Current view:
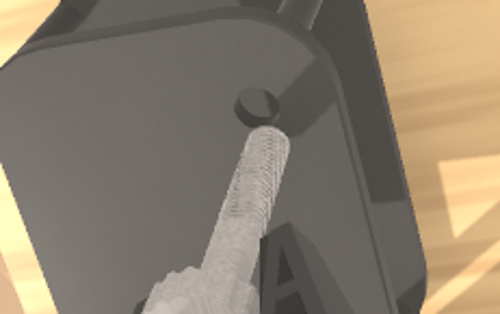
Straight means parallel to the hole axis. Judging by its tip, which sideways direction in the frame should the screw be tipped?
Right
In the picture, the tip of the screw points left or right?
left
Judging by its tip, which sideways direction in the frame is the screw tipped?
Left
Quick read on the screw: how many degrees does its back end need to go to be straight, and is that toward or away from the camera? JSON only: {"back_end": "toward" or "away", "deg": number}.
{"back_end": "toward", "deg": 2}
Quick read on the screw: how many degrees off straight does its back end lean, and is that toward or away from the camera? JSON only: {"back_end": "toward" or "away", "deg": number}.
{"back_end": "away", "deg": 2}
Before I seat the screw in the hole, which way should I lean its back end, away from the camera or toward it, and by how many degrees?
Toward the camera, by 2 degrees.
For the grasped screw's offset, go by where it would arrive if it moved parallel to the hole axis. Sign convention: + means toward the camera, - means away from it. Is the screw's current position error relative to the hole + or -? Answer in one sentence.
The error is -.
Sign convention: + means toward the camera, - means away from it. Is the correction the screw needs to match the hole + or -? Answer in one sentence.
The correction is +.
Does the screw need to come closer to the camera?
Yes.
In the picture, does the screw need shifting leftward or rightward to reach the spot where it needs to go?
It needs shifting leftward.
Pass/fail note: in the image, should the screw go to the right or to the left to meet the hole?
To the left
